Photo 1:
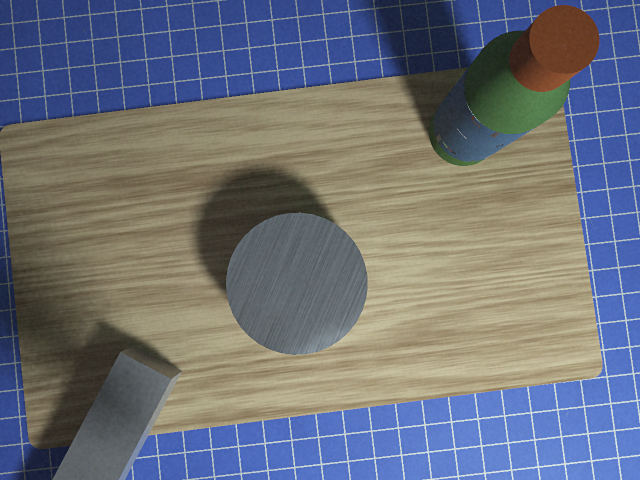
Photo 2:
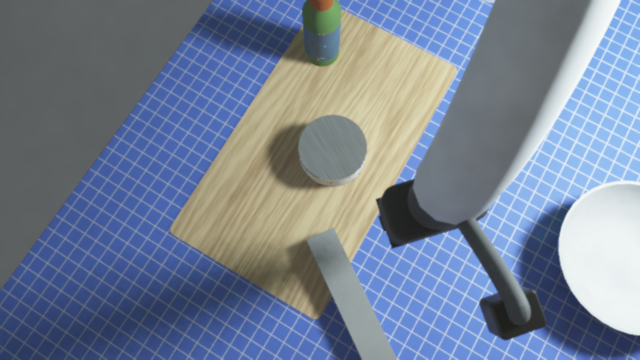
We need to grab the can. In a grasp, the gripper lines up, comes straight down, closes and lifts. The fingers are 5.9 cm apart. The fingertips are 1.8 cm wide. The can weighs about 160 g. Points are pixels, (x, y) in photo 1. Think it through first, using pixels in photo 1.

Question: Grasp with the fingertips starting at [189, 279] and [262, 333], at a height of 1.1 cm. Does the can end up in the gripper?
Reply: Way in: a finger hits the can at [265, 329].
Answer: No
